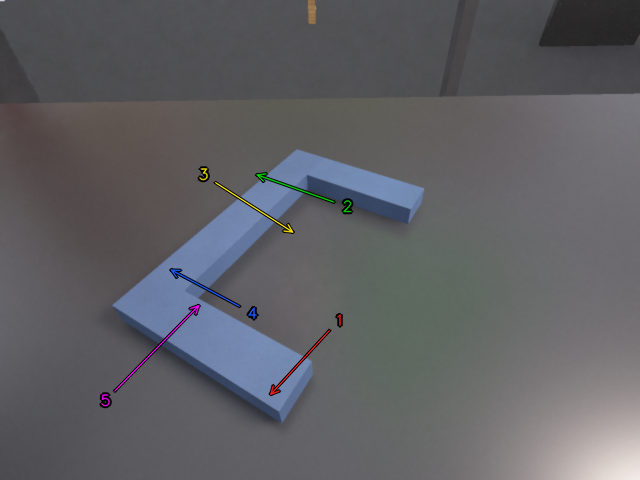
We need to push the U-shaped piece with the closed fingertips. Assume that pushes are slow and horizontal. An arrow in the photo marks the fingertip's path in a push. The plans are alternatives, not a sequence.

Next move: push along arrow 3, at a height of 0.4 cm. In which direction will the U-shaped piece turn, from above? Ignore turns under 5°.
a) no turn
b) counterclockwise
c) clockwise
c

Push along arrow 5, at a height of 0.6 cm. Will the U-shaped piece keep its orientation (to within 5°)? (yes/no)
yes
